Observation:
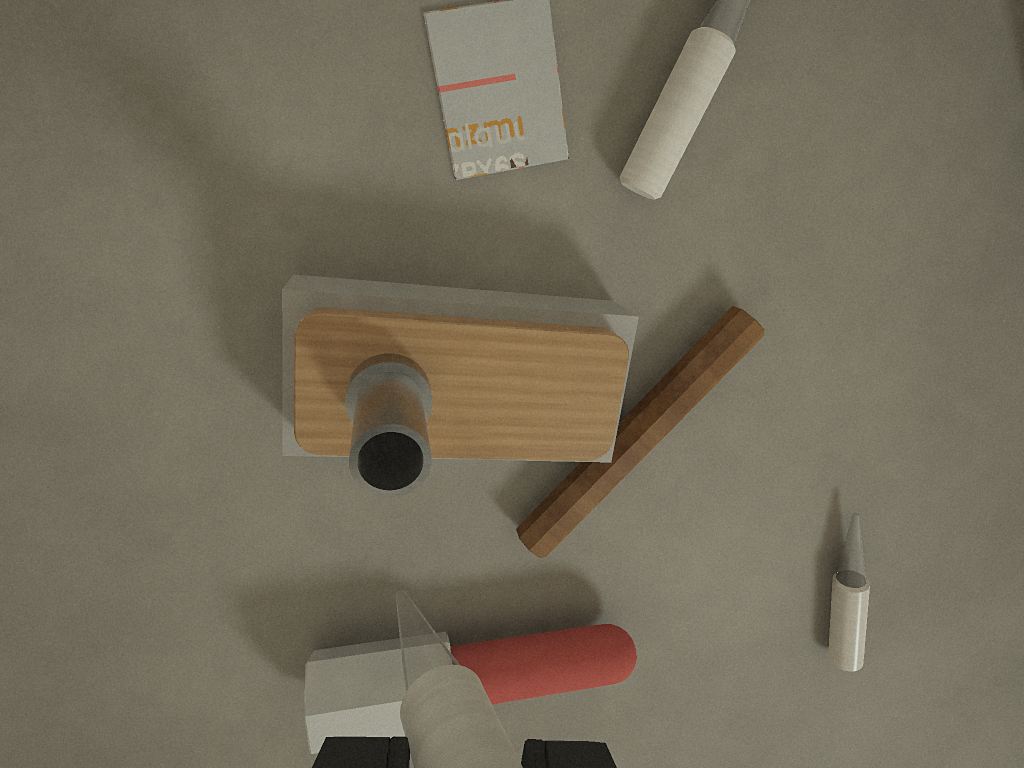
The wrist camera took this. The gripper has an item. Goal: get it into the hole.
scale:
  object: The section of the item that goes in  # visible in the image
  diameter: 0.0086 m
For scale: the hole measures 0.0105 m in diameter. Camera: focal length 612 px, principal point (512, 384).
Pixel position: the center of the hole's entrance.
(390, 461)

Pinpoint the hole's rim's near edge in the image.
(389, 432)

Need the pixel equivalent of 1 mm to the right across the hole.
6.3

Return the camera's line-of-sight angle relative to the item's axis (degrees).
33

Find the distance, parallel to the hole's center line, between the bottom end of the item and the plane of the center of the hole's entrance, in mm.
6.7 mm

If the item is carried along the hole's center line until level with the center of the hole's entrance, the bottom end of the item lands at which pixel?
(399, 569)

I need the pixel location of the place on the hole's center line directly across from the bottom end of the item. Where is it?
(391, 481)

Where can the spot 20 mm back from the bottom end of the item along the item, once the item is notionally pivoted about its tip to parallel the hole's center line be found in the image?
(404, 693)

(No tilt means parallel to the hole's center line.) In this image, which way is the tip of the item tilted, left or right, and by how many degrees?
Left, 10 degrees

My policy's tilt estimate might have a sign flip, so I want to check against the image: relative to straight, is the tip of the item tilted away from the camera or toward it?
The tip is tilted away from the camera.

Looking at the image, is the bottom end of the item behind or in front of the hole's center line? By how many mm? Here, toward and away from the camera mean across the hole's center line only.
20.9 mm behind

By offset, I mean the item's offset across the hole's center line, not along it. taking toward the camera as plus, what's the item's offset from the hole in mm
-20.9 mm

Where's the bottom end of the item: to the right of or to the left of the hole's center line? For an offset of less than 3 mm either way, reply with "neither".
neither
